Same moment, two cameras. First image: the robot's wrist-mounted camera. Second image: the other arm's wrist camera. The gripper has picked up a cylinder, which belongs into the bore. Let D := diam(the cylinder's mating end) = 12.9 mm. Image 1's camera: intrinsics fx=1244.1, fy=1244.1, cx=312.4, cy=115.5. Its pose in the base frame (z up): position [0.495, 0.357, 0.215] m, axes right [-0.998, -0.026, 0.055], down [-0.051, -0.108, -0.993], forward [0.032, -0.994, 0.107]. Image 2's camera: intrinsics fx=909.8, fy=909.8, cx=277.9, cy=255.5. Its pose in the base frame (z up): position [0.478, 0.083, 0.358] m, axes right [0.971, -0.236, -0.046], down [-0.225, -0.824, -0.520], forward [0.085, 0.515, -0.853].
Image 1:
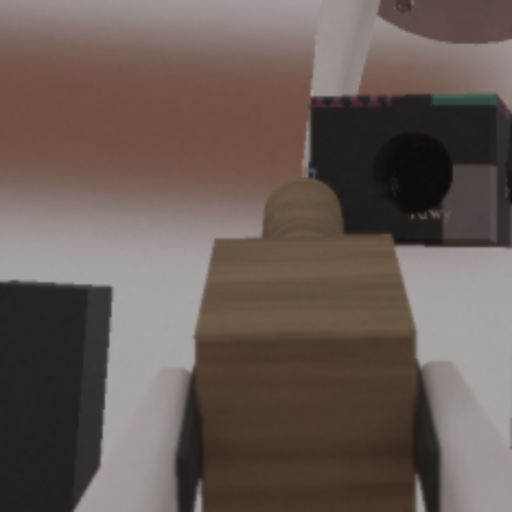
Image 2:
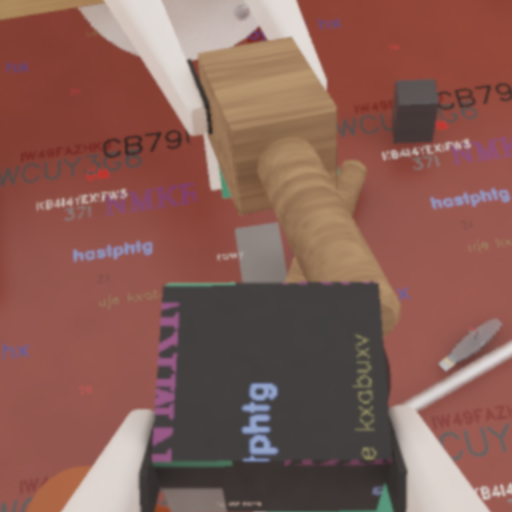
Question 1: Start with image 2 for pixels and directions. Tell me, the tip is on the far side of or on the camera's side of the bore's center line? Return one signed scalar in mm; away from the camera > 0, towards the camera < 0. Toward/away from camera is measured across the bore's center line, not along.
8
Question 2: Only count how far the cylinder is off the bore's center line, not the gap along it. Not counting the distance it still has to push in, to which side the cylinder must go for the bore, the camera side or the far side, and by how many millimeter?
To the camera side, 8 mm.
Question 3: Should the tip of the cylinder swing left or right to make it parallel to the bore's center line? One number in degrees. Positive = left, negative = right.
16
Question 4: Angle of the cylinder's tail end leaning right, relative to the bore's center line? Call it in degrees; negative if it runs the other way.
-16
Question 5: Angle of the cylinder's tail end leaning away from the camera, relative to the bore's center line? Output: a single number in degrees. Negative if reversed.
18
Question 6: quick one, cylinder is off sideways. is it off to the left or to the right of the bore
to the right
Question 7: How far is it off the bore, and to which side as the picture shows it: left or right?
18 mm to the right
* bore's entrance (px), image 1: [412, 172]
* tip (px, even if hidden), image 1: [302, 212]
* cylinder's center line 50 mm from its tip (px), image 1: [304, 319]
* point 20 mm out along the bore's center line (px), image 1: [388, 162]
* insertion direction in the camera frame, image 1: [0.25, 0.12, 0.96]
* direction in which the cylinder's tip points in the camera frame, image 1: [-0.01, -0.20, 0.98]
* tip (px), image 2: [368, 325]
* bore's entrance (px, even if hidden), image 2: [259, 320]
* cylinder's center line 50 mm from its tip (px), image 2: [286, 163]
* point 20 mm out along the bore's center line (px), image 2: [259, 216]
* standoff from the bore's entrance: 2 mm
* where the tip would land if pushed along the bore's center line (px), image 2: [369, 337]
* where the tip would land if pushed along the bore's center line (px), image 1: [306, 213]
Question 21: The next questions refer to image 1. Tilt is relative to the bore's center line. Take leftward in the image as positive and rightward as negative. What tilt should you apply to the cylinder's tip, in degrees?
-15°
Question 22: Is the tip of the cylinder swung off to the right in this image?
No.
